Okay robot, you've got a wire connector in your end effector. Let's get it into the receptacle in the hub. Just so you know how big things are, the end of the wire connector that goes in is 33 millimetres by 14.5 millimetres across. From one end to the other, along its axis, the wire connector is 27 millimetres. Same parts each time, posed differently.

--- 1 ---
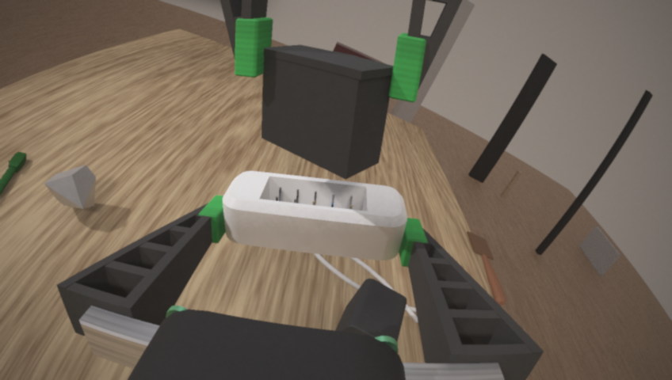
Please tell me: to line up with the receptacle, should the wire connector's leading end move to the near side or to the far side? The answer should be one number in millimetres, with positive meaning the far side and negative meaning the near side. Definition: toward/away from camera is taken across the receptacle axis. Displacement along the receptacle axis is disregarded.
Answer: 5.2
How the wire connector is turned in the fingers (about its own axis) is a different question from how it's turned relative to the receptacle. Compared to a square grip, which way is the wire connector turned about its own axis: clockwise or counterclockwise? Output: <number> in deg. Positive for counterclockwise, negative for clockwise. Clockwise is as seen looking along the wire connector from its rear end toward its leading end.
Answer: -26
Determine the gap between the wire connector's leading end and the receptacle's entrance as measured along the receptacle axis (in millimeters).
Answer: 17.3 mm

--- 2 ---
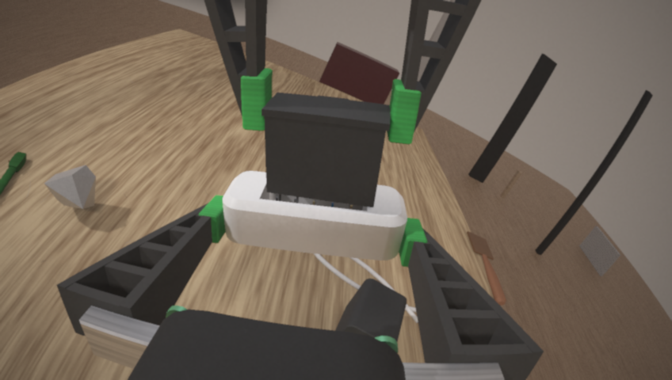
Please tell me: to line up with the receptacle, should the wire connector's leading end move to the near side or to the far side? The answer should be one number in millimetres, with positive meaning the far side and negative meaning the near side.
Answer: 0.7
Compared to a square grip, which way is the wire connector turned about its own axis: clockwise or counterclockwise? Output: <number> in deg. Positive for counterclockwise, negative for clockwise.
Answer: -5
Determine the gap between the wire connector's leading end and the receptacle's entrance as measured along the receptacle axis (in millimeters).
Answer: 2.5 mm

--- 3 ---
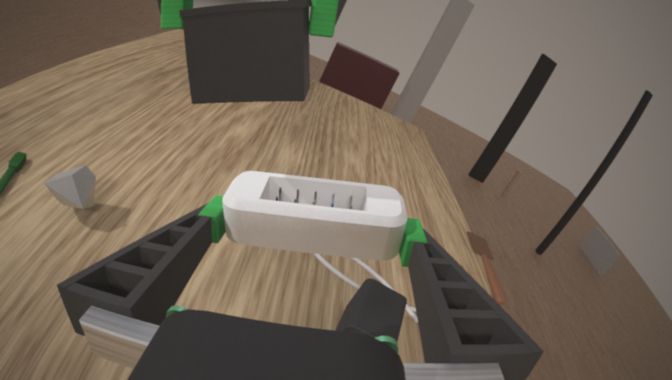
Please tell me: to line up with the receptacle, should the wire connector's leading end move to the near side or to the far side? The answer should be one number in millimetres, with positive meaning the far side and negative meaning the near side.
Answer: -4.9
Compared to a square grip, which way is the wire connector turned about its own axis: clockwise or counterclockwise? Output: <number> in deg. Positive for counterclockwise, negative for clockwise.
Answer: -7
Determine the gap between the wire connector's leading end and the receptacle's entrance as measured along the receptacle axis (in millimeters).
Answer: 30.1 mm

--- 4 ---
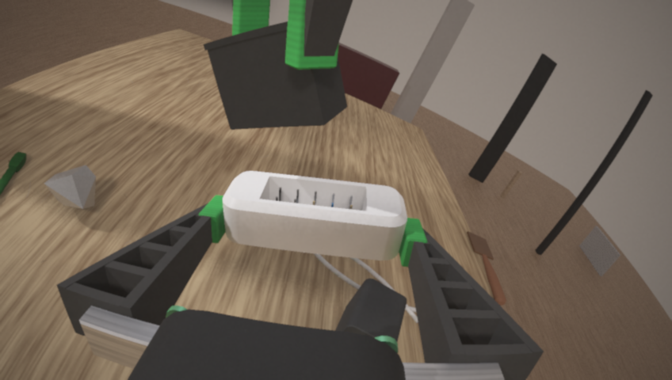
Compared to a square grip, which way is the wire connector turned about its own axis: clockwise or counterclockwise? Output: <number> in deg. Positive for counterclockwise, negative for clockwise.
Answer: 32
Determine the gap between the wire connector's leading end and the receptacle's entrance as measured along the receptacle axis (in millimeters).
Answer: 24.4 mm

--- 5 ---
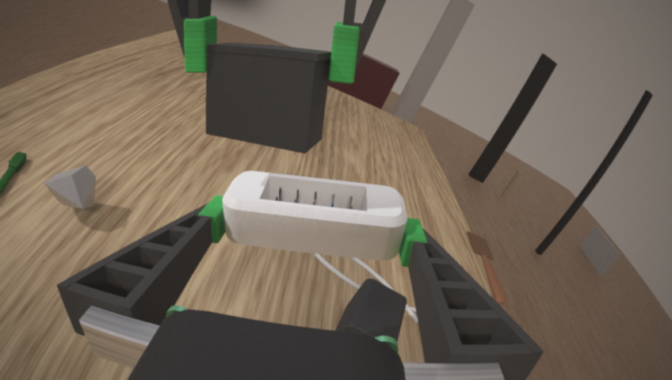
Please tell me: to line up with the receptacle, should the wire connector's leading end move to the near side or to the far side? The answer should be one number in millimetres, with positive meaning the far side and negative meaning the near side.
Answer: -3.0
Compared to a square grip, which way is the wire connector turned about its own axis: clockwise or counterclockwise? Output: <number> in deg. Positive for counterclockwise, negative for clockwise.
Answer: -13
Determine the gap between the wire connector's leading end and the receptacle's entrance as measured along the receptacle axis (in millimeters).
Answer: 17.4 mm

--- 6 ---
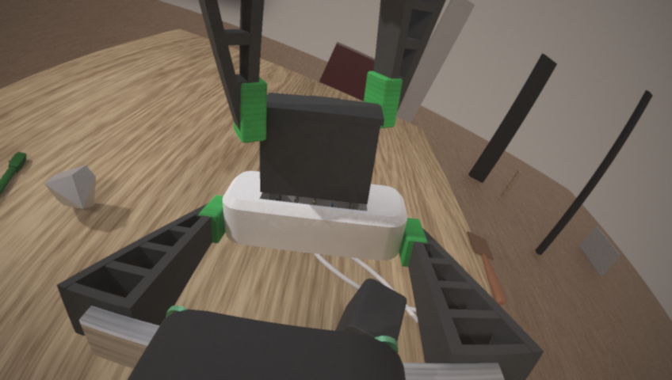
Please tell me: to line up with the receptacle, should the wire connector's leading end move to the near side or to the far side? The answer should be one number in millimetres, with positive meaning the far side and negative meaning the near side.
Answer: 0.2
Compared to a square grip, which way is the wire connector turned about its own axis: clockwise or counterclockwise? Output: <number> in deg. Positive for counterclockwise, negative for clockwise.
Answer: -31
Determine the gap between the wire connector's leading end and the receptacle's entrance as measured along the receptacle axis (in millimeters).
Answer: 2.2 mm

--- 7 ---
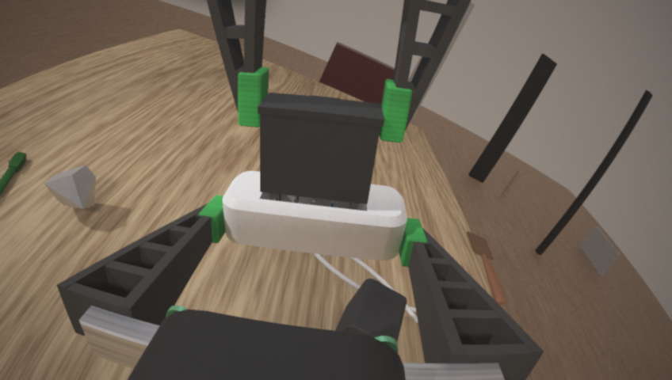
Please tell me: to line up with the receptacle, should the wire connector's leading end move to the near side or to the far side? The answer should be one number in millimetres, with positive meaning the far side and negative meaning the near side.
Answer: 0.0
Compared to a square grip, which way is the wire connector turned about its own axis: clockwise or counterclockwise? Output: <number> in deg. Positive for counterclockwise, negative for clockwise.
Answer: 0
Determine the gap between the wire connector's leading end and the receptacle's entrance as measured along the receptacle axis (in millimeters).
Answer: 2.2 mm

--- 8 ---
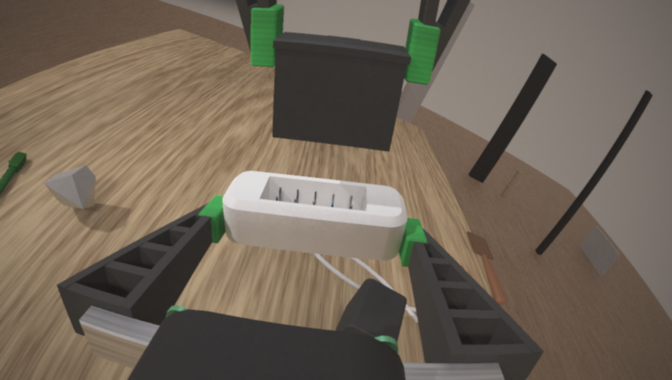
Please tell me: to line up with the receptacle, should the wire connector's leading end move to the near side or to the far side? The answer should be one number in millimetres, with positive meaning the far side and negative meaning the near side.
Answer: 0.4
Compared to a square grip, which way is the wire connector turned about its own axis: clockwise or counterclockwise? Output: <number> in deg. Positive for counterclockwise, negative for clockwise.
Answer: 0
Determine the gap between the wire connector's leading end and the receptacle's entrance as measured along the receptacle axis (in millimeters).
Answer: 21.0 mm
